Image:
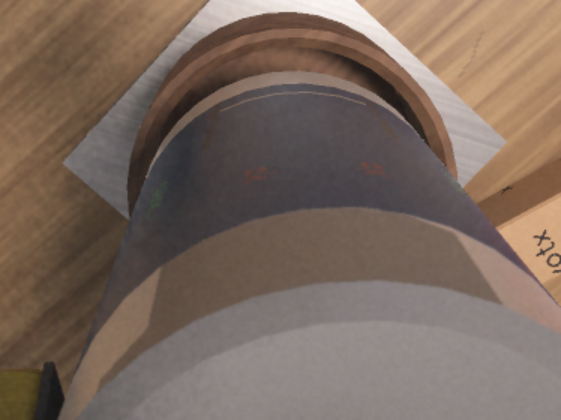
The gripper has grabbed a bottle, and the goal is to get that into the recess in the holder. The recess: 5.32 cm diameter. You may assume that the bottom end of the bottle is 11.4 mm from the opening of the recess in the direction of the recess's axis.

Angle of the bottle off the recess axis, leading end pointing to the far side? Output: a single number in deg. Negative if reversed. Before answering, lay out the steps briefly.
If it were straight, the bottle would be seen about 19° from end-on
It's seen about 19° from end-on
Its tail end leans 19 - 19 = 0°
Answer: 0
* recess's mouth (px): [292, 192]
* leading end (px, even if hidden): [291, 216]
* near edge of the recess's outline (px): [267, 51]
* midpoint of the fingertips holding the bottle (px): [330, 386]
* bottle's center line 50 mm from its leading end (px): [315, 359]
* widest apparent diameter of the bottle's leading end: 275 px
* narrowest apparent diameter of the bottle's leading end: 262 px
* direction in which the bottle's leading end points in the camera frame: [-0.02, -0.15, 0.99]
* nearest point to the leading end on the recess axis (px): [296, 212]
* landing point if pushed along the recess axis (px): [287, 195]
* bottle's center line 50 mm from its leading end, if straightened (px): [315, 359]
